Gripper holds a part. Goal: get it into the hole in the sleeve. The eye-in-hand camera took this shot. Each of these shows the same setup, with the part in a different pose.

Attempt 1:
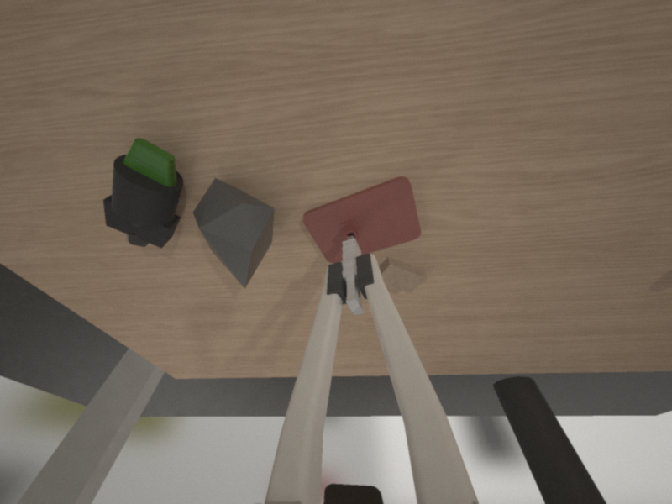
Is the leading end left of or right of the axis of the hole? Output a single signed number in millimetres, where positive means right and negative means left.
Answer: 0.0
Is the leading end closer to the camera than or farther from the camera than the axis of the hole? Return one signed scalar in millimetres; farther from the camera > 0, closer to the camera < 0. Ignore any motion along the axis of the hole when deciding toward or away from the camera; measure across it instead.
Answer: 0.0
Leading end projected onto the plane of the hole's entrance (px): (351, 236)

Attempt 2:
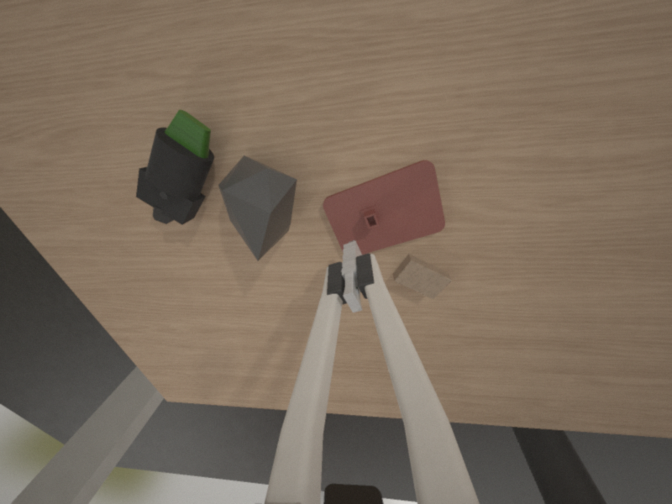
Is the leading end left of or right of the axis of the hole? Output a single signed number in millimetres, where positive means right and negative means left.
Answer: -13.4
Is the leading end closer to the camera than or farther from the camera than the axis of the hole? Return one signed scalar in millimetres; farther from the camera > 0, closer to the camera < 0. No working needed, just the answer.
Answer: 15.9
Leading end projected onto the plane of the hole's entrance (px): (353, 241)

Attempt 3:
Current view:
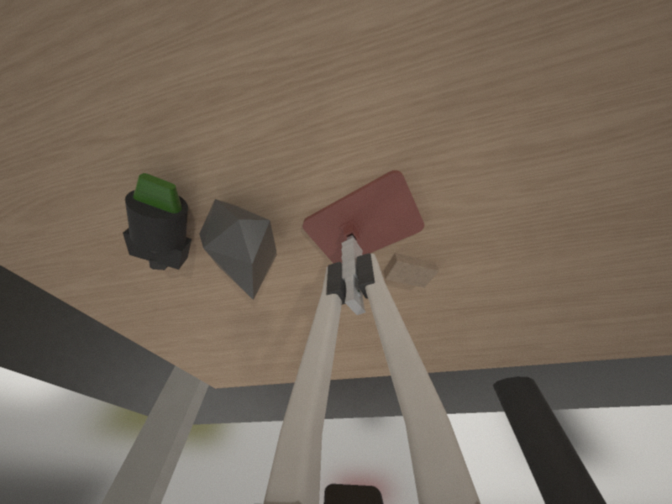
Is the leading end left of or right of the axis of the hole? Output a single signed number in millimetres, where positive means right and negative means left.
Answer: 0.0
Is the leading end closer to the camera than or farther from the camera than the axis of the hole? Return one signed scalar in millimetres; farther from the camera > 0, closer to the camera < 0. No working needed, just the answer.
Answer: -0.1
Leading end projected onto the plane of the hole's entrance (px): (351, 237)

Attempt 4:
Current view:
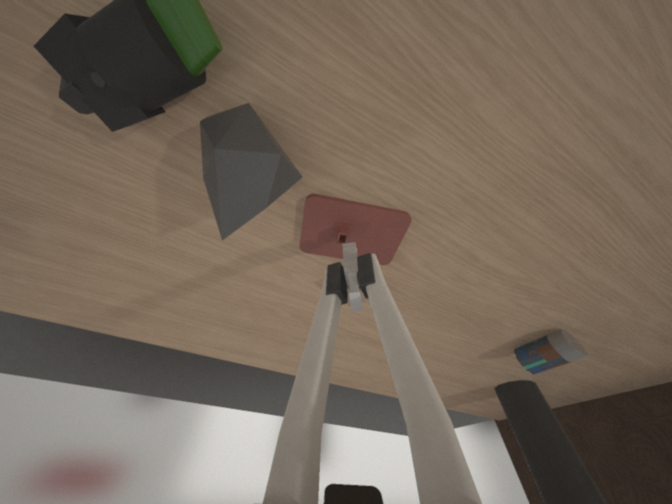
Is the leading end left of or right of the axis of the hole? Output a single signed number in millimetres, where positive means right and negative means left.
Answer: 5.0
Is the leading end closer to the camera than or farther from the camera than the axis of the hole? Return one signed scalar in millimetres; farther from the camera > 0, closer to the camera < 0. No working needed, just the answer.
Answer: 2.0
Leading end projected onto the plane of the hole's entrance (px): (349, 240)

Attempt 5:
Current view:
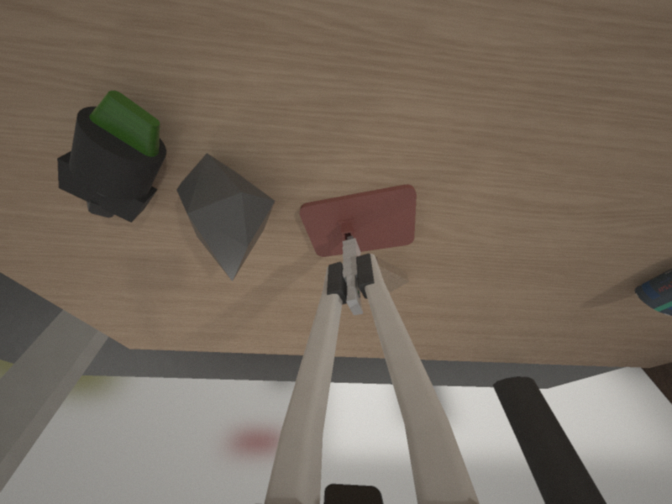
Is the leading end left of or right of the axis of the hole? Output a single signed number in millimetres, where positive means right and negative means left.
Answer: 2.3
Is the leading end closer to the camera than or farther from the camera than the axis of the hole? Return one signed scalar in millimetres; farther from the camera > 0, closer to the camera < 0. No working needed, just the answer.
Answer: 2.5
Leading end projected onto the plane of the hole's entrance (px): (351, 239)

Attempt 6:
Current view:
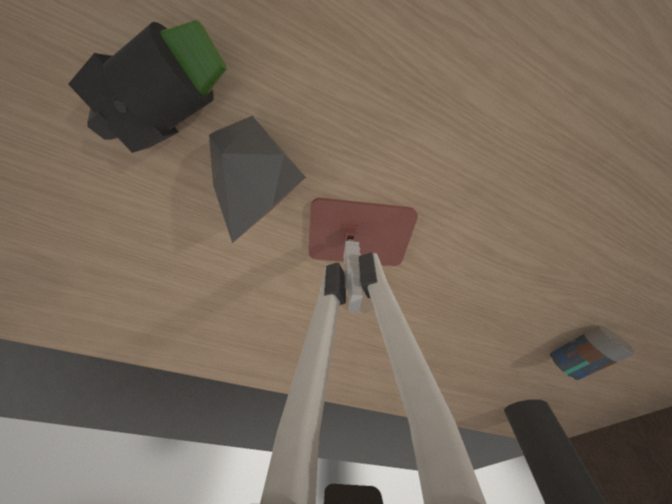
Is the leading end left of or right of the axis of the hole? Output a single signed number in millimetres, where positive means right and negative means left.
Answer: -0.1
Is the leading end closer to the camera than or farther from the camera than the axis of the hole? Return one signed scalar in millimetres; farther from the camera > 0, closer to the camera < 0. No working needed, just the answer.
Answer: -0.2
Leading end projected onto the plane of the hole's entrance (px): (350, 239)

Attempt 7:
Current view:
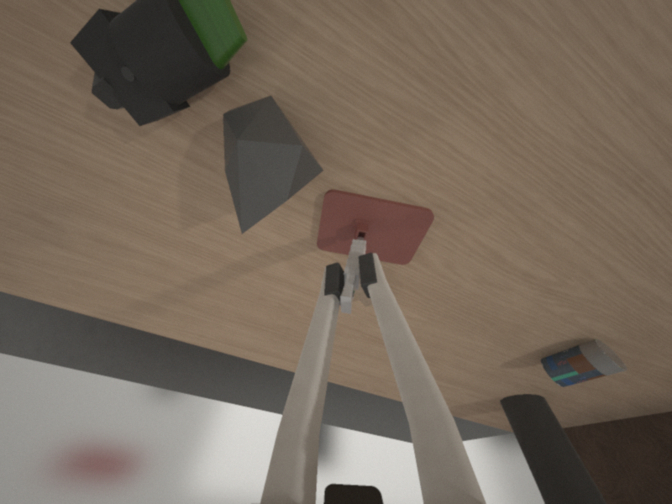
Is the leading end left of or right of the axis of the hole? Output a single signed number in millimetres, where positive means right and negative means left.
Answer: -0.5
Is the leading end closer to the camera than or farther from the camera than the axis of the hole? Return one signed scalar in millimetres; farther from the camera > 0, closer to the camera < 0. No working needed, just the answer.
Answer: 1.8
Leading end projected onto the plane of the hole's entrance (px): (360, 238)

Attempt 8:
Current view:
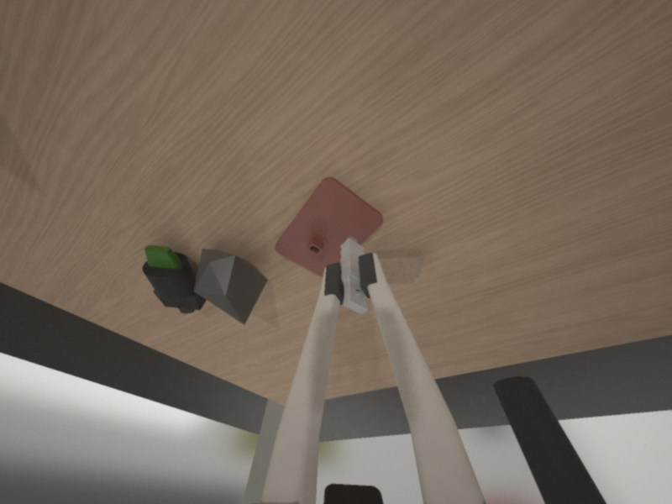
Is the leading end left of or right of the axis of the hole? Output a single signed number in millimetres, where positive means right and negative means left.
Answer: 26.8
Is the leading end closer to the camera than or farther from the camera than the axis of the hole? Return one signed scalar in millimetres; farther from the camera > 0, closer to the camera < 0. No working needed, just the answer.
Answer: -14.8
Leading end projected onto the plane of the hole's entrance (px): (351, 238)
